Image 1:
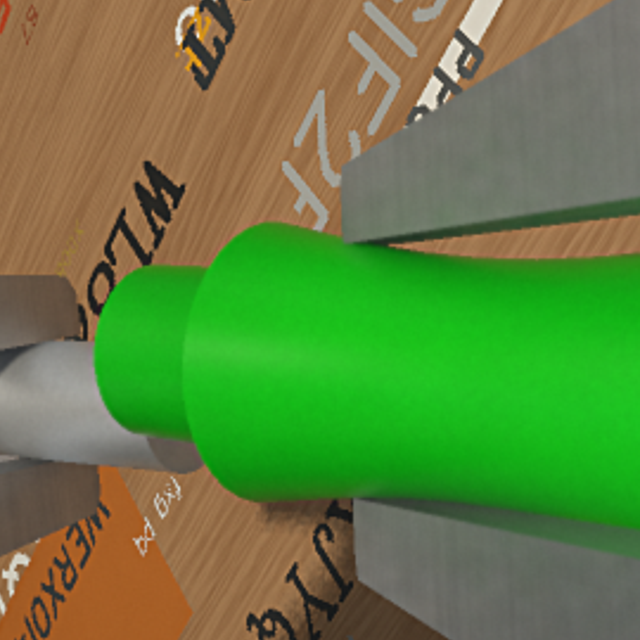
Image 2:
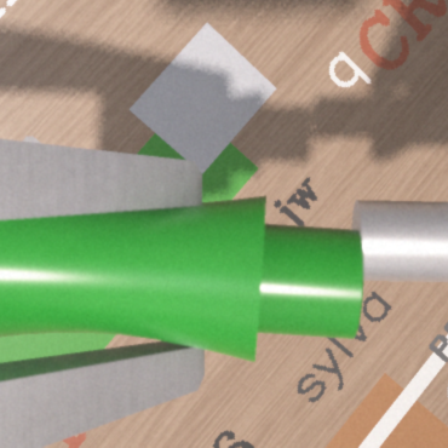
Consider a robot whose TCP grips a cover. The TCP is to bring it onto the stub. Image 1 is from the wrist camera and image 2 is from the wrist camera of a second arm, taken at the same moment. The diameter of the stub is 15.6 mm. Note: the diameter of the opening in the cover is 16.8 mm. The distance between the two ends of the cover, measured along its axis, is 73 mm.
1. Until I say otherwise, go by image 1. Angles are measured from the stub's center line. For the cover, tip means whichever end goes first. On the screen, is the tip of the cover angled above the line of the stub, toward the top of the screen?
Yes

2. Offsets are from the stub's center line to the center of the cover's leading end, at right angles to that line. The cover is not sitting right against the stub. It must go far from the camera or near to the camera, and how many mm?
Far from the camera, by 7.3 mm.

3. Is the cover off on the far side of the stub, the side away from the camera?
No

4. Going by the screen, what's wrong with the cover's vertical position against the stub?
It's high

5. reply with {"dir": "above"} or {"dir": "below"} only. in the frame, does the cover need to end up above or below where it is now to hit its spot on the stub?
{"dir": "below"}
